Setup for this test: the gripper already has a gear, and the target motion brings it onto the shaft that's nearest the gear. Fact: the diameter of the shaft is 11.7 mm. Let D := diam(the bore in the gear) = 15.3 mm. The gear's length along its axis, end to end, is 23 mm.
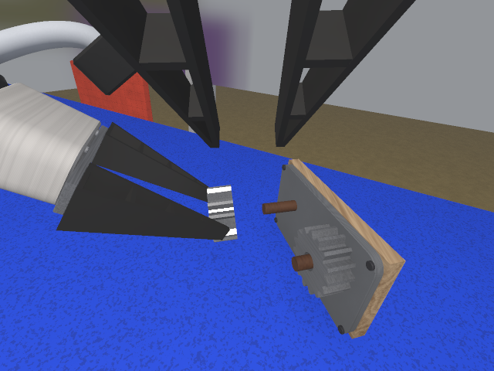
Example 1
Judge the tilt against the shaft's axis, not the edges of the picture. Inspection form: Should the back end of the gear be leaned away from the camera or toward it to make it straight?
The back end should be leaned 11° toward the camera.

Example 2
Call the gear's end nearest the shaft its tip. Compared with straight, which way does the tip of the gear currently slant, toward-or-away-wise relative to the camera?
Toward the camera

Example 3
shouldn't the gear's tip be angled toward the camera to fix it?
no
